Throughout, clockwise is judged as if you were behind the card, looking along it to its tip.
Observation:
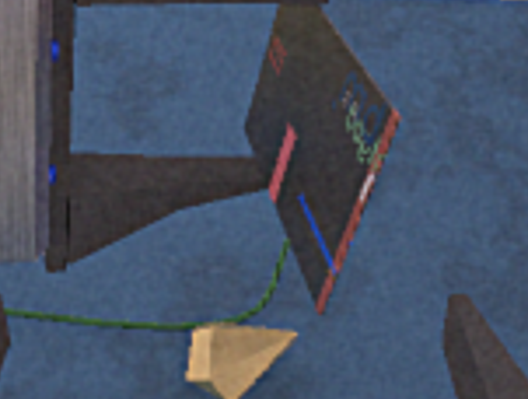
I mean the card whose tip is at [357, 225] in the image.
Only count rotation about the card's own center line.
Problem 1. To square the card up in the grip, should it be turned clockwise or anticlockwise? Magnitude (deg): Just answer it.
5 deg clockwise
